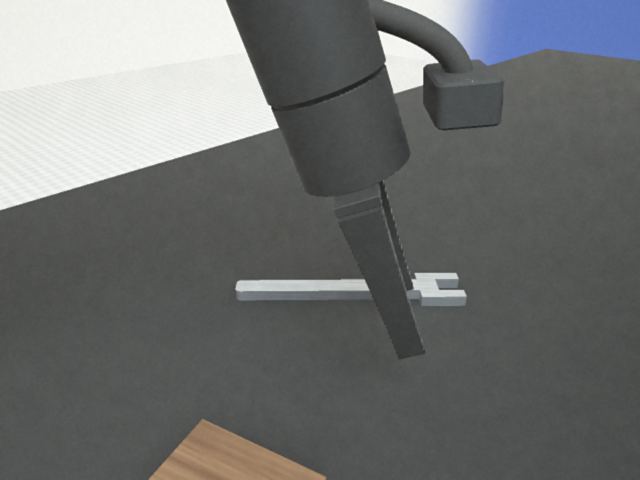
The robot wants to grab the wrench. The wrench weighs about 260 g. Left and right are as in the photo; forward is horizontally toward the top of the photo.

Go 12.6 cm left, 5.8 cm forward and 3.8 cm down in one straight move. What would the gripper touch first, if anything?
The wrench
